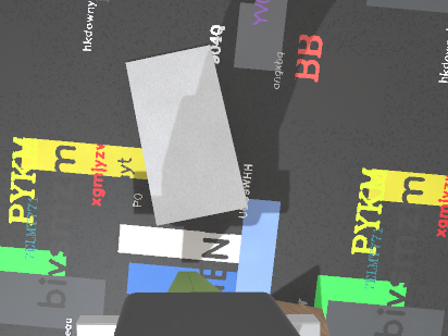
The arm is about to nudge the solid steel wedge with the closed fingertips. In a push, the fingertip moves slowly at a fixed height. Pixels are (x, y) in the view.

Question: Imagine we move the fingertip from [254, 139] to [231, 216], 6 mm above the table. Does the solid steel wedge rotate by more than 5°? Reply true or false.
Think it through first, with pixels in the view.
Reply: In the view, it goes mostly down.
The center of mass is at [187, 152].
The push's line passes right of the center of mass.
Pushing down, right of the center of mass, turns it clockwise.
Answer: true
